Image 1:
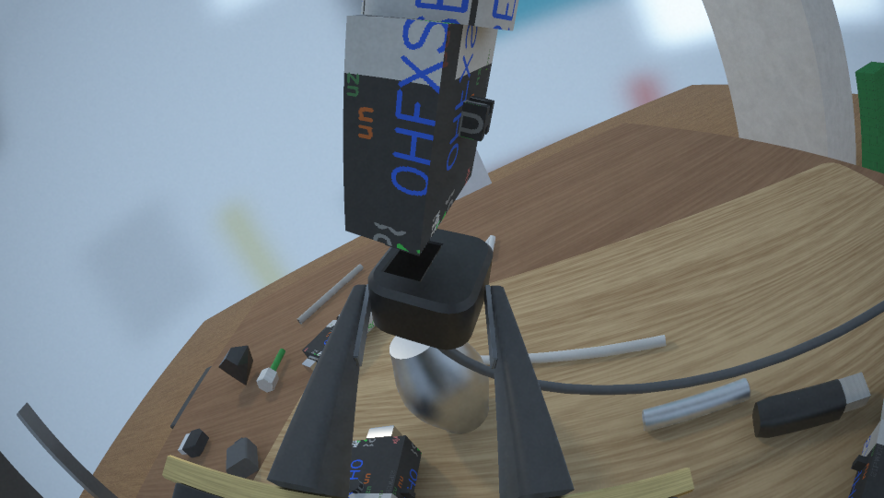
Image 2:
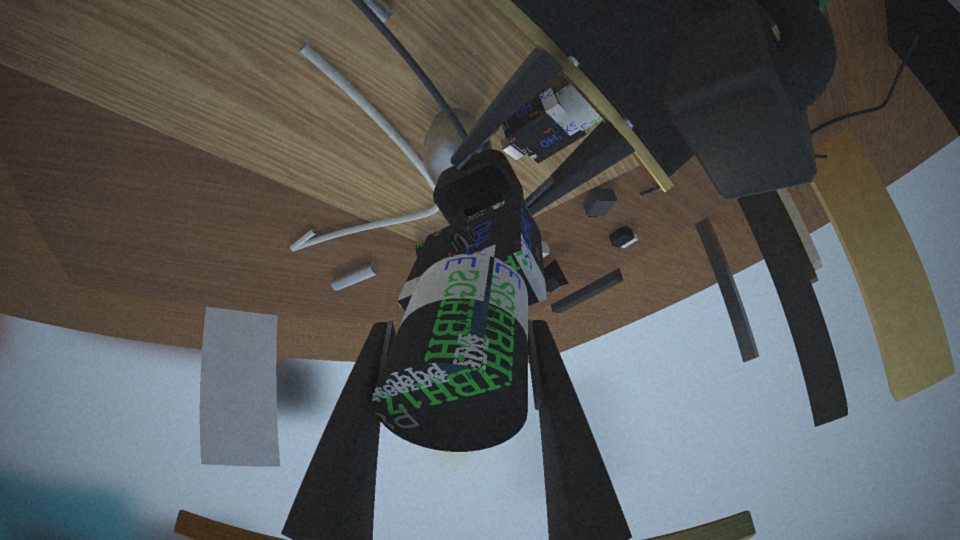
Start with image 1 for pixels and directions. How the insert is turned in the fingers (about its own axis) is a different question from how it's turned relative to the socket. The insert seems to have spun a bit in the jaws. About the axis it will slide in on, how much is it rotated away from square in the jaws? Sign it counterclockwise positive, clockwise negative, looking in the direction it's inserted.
28°

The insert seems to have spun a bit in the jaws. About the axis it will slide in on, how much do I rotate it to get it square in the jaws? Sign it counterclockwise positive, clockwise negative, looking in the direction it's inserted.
-28°

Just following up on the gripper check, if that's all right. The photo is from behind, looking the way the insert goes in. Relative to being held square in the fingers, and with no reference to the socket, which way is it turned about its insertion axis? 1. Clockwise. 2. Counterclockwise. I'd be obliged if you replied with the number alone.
2

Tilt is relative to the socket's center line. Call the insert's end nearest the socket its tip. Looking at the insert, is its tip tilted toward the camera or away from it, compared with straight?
away

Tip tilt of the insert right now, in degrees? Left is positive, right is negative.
+5°

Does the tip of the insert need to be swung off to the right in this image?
Yes.

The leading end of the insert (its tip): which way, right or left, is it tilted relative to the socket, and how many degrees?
Left, 5°
